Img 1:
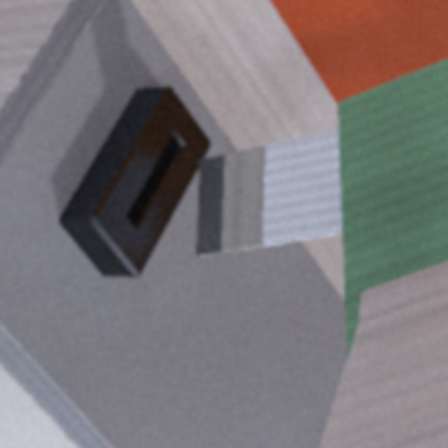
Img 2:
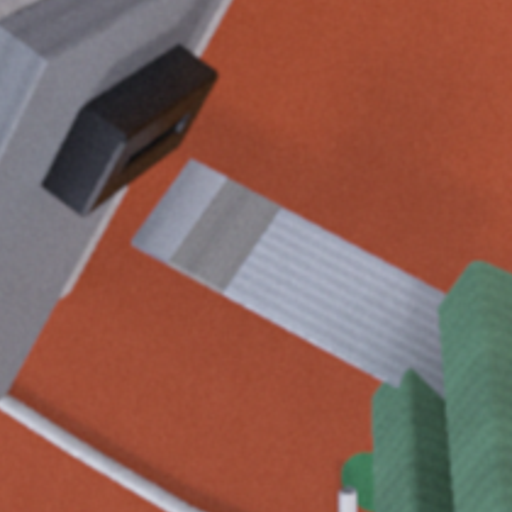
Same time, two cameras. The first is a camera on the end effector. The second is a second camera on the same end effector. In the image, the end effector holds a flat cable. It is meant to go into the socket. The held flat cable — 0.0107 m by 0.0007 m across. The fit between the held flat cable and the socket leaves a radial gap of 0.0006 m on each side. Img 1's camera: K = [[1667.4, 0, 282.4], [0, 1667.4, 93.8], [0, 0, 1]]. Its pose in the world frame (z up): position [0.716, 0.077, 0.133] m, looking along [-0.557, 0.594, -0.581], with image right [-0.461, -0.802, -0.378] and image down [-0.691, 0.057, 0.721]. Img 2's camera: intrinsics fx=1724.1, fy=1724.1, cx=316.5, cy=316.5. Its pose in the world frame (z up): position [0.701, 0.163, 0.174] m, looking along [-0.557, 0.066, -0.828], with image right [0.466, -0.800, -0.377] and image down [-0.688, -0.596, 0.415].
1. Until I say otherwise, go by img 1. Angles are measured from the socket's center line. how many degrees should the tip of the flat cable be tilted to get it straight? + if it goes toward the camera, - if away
+7°
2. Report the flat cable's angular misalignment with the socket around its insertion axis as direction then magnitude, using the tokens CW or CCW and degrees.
CCW 30
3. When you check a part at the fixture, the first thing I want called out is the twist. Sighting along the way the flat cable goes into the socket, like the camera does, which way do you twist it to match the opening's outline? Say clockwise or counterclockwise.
clockwise
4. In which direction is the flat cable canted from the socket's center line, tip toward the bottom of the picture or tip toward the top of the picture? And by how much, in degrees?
down, 7°
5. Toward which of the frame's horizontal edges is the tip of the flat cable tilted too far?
Toward the bottom edge
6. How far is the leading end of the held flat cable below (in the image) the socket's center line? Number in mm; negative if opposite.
3.2
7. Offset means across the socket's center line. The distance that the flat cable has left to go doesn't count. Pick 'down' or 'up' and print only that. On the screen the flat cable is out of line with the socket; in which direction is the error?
down
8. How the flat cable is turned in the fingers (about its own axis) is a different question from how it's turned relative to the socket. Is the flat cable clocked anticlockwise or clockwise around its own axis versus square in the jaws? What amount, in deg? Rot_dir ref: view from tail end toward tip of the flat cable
anticlockwise, 30°
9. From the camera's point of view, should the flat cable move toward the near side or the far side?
Toward the near side.
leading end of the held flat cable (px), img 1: [200, 208]
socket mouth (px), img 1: [156, 180]
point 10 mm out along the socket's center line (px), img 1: [229, 177]
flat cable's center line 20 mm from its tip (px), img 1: [335, 182]
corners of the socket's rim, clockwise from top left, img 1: [174, 133], [183, 145], [137, 227], [128, 216]
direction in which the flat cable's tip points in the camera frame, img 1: [-0.71, 0.18, 0.68]
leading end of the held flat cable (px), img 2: [161, 201]
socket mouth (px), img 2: [155, 144]
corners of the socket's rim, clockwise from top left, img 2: [129, 158], [187, 115], [179, 131], [120, 174]
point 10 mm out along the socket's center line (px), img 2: [241, 208]
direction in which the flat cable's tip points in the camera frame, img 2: [-0.87, -0.47, 0.16]
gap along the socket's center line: 3.2 mm
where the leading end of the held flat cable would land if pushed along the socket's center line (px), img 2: [134, 181]
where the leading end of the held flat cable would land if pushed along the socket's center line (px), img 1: [177, 208]
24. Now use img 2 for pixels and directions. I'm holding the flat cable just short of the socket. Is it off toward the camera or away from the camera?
It's off away from the camera.
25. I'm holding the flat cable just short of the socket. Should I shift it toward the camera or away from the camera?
I should shift it toward the camera.
